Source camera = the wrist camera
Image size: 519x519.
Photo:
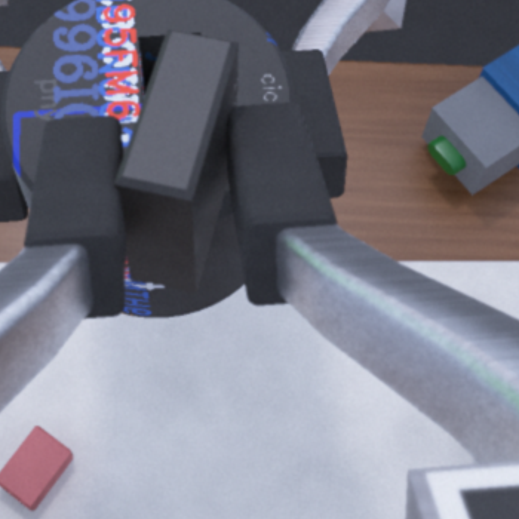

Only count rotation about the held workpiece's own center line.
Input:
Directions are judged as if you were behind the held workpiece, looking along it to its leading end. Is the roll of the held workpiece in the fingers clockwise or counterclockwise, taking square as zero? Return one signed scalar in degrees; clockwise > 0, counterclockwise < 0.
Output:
18
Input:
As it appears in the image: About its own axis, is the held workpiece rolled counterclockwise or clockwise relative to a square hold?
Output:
Clockwise
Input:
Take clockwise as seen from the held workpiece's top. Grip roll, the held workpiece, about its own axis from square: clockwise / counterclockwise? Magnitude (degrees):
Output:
Clockwise, 18°
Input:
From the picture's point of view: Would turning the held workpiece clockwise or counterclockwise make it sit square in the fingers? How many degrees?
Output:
Counterclockwise, 18°
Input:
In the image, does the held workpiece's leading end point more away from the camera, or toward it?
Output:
Away
